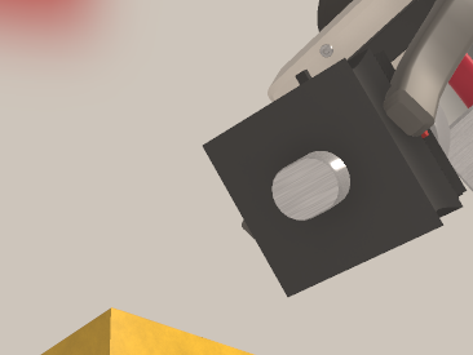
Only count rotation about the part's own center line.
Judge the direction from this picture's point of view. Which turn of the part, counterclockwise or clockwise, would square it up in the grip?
Counterclockwise
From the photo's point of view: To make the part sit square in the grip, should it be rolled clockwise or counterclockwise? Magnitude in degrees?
Counterclockwise, 10°
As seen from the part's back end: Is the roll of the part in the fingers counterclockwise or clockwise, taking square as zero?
Counterclockwise
